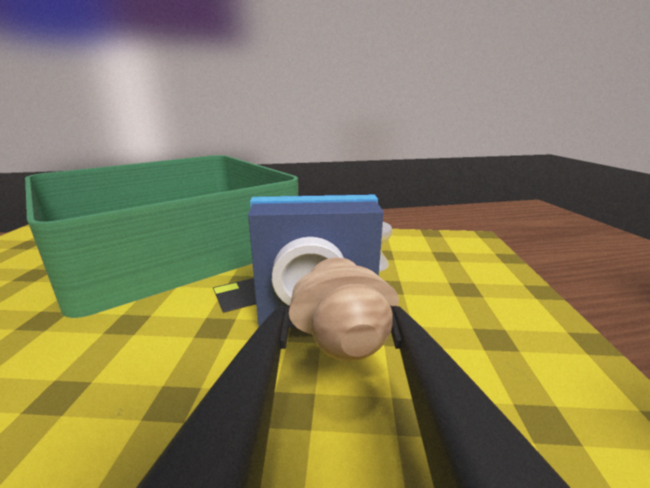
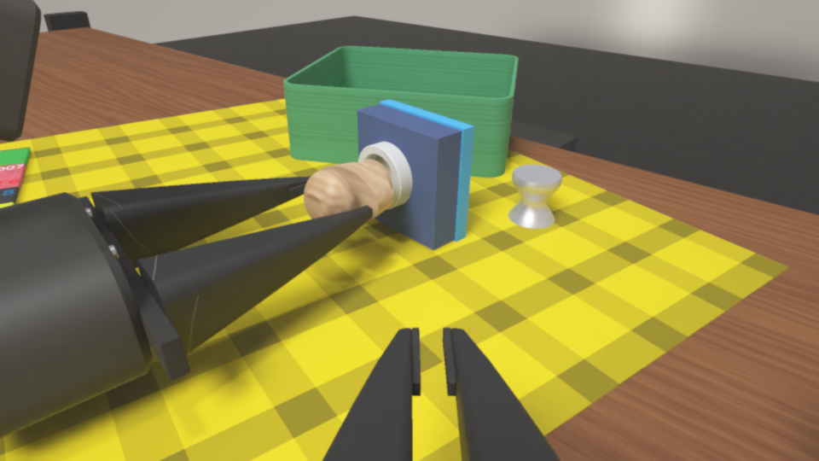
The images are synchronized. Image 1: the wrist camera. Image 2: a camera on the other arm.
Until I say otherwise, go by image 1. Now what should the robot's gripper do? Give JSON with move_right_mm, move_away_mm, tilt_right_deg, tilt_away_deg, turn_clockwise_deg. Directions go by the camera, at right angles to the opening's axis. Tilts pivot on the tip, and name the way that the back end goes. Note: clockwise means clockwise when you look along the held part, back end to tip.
{"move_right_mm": -9.9, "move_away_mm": 2.8, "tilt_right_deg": -7, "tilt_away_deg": 1, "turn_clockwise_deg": 0}

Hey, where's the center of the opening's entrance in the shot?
(310, 279)

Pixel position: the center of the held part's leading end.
(333, 281)

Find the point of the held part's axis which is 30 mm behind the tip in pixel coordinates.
(352, 323)

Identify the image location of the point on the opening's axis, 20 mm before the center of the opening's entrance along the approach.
(312, 304)

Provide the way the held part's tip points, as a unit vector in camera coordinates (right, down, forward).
[-0.19, -0.37, 0.91]

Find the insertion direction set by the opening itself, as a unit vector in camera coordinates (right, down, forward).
[-0.07, -0.40, 0.91]

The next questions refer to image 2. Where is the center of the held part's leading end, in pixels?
(375, 182)

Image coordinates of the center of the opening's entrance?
(378, 178)

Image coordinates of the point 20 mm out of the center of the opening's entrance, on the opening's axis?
(346, 189)

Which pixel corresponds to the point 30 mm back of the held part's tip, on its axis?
(329, 200)

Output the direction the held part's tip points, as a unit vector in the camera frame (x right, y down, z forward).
[0.64, -0.34, 0.69]

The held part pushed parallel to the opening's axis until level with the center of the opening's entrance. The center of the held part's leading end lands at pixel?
(390, 176)

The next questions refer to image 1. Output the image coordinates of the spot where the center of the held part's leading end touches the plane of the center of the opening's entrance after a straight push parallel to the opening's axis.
(331, 270)

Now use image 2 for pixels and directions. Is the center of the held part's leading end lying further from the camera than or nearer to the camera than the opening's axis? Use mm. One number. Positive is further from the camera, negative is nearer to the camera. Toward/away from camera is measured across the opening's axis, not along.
-10

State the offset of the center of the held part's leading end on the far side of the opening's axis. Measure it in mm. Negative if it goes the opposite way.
-10
